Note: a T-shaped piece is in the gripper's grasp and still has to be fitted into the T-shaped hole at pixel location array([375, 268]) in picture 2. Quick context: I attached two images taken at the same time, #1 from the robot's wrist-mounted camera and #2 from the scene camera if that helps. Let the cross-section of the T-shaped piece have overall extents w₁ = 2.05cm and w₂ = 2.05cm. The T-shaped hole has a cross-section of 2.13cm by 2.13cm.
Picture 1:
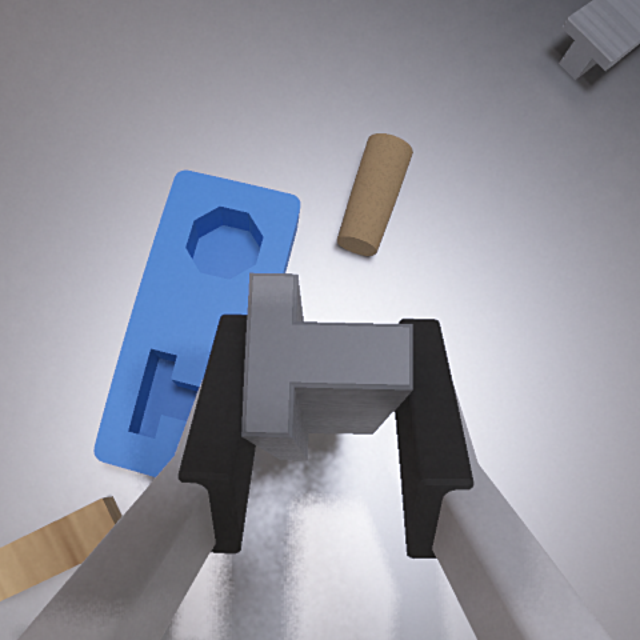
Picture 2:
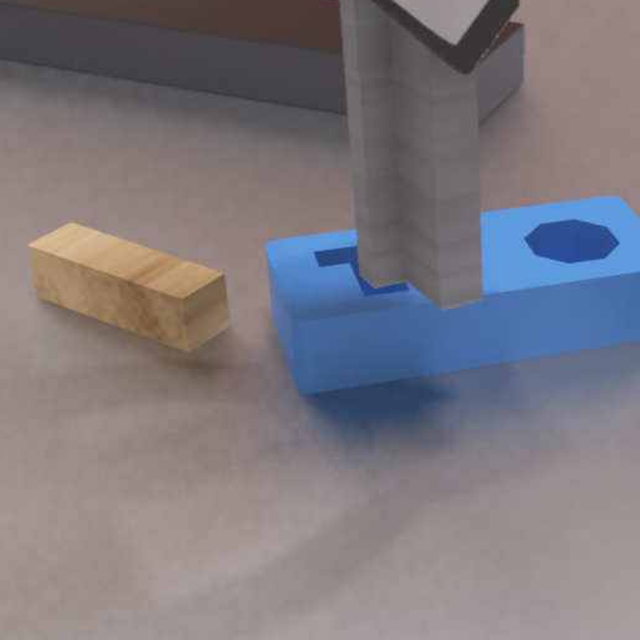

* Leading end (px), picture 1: (327, 415)
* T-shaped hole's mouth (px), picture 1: (180, 400)
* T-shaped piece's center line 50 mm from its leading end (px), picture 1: (328, 380)
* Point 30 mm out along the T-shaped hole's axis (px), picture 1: (161, 385)
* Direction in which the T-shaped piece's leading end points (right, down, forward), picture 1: [0.02, 0.22, 0.98]
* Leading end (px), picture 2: (435, 286)
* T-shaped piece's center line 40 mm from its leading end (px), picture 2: (425, 66)
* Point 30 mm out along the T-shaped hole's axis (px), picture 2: (368, 130)
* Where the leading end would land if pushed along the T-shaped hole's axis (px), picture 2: (437, 353)
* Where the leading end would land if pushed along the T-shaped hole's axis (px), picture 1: (322, 420)
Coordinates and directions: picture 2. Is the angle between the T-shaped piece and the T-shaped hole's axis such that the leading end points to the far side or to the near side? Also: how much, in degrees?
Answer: Near side, 5°
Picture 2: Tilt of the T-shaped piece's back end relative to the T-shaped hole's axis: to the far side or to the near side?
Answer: Far side
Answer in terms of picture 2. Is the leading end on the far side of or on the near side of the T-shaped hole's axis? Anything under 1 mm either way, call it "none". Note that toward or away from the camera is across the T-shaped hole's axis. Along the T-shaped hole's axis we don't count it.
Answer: Near side
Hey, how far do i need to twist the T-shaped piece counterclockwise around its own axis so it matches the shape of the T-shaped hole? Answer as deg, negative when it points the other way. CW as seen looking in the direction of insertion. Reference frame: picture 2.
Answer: -12
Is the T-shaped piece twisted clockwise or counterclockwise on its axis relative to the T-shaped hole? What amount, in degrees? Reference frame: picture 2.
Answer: Counterclockwise, 12°
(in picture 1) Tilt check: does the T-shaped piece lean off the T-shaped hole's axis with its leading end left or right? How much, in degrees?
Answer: Right, 5°
